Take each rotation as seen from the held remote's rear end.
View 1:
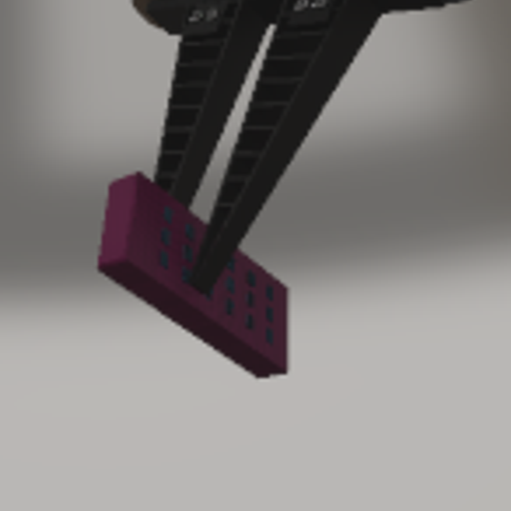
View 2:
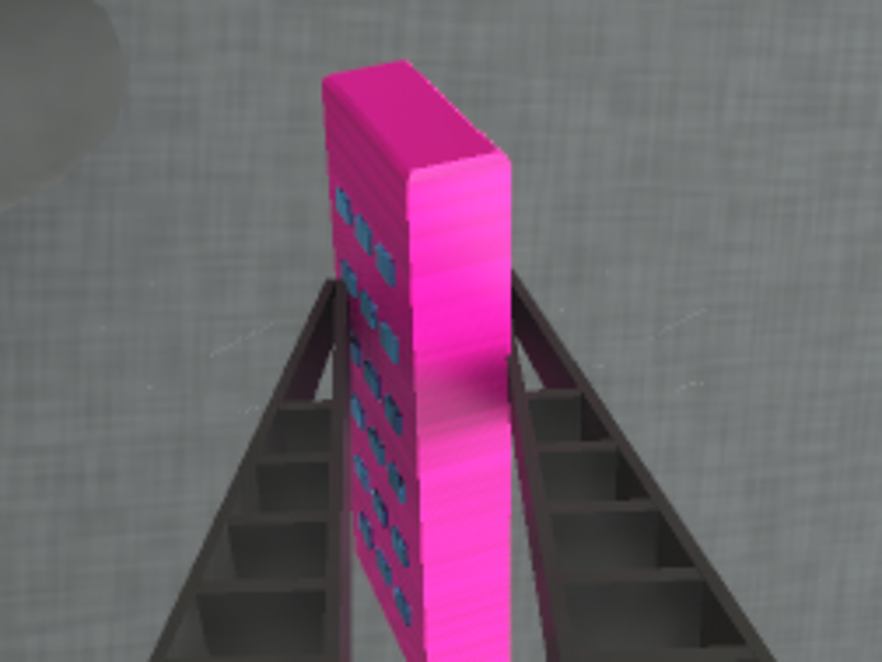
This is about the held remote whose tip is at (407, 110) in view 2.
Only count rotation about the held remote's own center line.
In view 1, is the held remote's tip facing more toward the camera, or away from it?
toward

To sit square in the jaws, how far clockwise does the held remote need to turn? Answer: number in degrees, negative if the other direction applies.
-19

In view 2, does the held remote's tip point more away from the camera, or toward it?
toward
